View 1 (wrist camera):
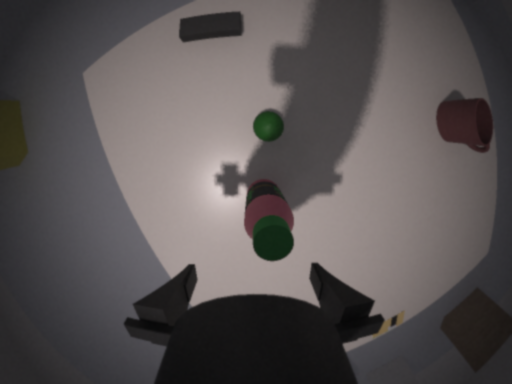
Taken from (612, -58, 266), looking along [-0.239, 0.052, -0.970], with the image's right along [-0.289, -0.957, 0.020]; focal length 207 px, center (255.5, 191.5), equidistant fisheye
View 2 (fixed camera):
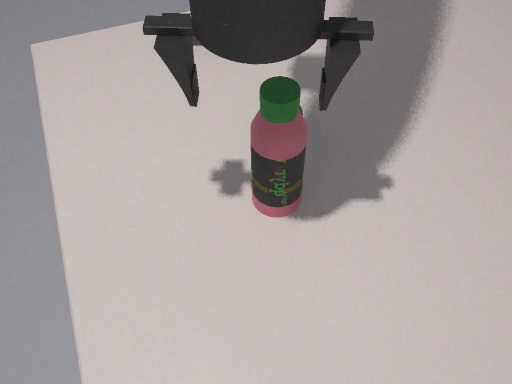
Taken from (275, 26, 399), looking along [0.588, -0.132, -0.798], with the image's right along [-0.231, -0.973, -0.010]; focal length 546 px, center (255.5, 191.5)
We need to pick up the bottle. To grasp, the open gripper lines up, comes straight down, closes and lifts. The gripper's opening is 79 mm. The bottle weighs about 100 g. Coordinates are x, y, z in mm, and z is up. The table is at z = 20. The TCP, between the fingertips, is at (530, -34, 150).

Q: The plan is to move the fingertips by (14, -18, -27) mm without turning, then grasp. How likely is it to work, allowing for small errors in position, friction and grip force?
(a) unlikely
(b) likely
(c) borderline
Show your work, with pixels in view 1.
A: Open fingertips: (219, 232) and (320, 229)
Their height above the table: 103 mm
Way in: clear.
The fingers overlap it by 21 mm from their tips.
Width at the pads: 27 mm
Once gripped, the pads press on it head-on.
Weight: about 100 g
Center of mass: (266, 210), 1 mm horizontally from the middle of where it's gripped
The pads can hold that.
Answer: b

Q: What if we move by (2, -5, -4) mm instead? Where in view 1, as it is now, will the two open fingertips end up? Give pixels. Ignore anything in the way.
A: (202, 265) and (314, 263)

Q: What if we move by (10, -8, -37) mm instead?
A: (210, 234) and (306, 233)

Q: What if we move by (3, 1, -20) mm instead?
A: (199, 254) and (301, 253)

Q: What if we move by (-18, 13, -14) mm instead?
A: (195, 281) and (294, 281)

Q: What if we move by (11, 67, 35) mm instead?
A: (97, 298) and (204, 317)

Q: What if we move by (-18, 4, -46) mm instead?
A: (212, 259) and (297, 257)

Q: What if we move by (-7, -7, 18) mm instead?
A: (204, 294) and (328, 290)

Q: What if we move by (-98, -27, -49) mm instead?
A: (266, 307) and (334, 301)
